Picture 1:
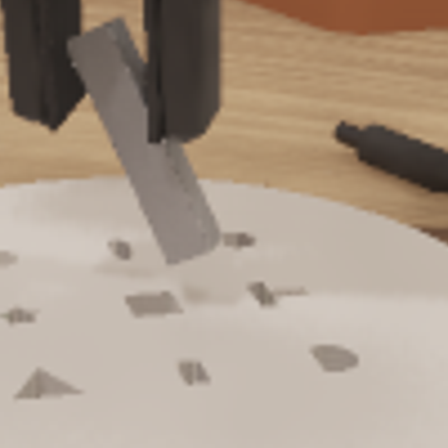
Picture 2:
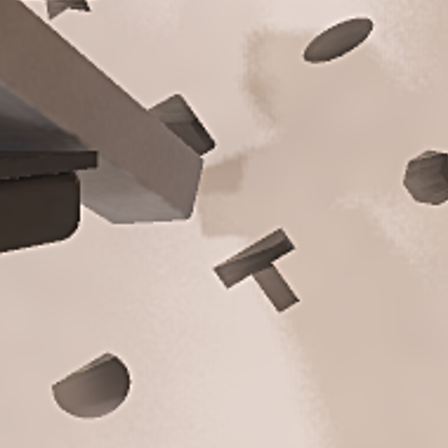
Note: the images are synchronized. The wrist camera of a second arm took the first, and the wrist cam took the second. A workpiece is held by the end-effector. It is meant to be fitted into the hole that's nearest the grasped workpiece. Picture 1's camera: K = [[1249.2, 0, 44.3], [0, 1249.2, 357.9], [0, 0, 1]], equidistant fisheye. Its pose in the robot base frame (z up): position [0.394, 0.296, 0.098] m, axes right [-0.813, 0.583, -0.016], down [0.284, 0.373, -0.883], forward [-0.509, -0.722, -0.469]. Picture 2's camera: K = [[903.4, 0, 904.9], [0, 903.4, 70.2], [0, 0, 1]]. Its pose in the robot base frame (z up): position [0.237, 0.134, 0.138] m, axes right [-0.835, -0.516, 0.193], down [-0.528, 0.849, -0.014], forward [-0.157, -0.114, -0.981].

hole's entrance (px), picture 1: (153, 304)
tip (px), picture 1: (196, 251)
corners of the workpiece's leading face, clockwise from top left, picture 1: (180, 251), (224, 235), (212, 251), (167, 267)
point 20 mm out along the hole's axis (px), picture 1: (155, 174)
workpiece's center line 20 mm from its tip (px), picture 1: (138, 124)
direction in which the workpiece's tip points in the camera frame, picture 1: [0.43, 0.88, 0.22]
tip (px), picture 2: (158, 189)
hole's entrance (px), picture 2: (167, 137)
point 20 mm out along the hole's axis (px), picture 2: (36, 149)
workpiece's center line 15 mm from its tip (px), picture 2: (78, 131)
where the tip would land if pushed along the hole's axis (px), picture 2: (200, 182)
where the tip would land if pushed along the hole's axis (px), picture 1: (194, 300)

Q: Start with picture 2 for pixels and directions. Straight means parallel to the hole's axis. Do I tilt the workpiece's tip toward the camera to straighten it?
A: Yes.

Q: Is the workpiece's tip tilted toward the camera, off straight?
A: No.

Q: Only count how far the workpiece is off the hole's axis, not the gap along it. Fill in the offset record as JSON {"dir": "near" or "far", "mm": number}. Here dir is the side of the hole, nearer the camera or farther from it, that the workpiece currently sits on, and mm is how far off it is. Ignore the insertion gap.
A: {"dir": "near", "mm": 2.6}

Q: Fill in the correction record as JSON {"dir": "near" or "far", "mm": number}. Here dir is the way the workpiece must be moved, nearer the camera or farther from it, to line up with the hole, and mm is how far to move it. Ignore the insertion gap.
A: {"dir": "far", "mm": 2.6}

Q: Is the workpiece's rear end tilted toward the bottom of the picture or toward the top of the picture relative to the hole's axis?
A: up

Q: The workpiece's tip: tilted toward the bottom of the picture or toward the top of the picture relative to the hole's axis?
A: down

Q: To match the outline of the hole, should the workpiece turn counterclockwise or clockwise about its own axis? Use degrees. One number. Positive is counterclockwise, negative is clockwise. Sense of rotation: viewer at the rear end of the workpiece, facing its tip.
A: 30

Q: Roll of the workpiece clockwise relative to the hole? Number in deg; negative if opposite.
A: 30

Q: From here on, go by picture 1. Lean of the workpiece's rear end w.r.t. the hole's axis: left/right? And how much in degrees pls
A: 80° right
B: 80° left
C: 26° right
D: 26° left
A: D
